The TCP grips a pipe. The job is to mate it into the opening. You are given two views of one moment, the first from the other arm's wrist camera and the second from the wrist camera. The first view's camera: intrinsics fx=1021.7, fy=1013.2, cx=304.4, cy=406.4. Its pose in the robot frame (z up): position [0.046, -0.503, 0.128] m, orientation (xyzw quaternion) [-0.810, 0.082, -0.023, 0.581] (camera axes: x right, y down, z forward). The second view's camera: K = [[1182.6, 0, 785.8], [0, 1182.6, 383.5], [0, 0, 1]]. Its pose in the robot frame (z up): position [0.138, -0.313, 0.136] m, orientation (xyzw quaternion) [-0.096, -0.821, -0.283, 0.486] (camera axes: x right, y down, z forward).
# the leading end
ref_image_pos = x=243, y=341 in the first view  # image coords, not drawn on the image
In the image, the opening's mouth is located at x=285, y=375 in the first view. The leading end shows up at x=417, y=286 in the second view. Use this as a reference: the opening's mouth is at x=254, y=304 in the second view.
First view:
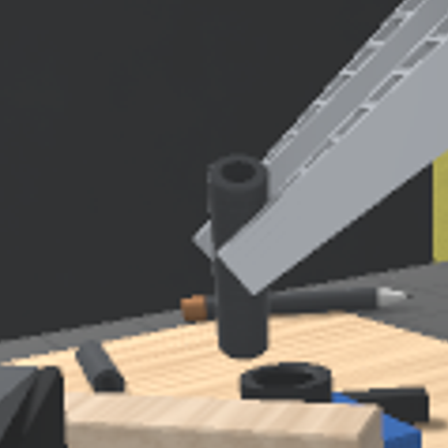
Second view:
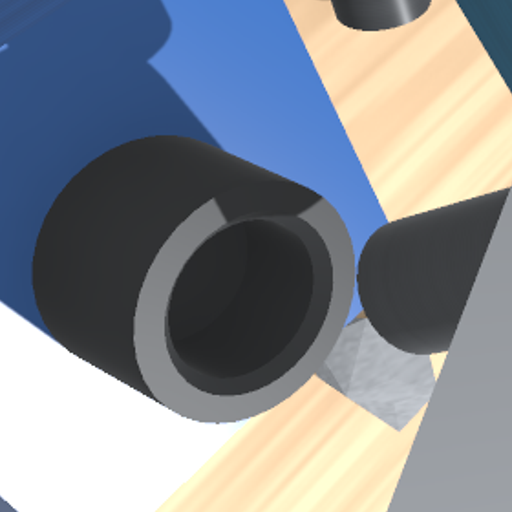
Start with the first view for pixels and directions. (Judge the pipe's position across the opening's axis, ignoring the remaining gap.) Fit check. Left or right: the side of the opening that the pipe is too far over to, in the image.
Left

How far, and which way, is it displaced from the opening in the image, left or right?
9.9 mm left

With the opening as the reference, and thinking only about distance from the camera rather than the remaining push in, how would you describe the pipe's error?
Closer to the camera than the target

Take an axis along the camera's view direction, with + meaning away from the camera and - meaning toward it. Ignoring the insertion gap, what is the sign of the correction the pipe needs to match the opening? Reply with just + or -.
+

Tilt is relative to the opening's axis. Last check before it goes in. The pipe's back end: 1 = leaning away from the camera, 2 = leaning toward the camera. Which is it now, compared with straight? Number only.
2

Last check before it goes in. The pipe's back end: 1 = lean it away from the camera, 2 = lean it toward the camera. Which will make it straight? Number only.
1
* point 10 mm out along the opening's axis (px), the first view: x=282, y=338
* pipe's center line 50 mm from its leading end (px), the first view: x=238, y=179
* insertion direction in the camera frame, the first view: [0.06, 0.94, 0.32]
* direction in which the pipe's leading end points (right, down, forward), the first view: [-0.02, 0.66, 0.75]
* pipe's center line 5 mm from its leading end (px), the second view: x=450, y=279
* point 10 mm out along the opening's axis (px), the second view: x=330, y=342
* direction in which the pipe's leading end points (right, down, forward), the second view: [-0.80, 0.09, 0.59]
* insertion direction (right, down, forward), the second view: [-0.85, -0.37, 0.37]
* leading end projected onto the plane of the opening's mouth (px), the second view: x=338, y=250
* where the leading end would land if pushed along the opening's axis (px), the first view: x=247, y=381

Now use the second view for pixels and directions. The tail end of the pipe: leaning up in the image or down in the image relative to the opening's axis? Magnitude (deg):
up, 22°

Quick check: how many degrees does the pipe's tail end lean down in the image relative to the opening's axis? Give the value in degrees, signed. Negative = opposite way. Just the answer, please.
-22

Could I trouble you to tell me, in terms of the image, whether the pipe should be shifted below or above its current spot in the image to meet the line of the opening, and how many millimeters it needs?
Below, 8.2 mm
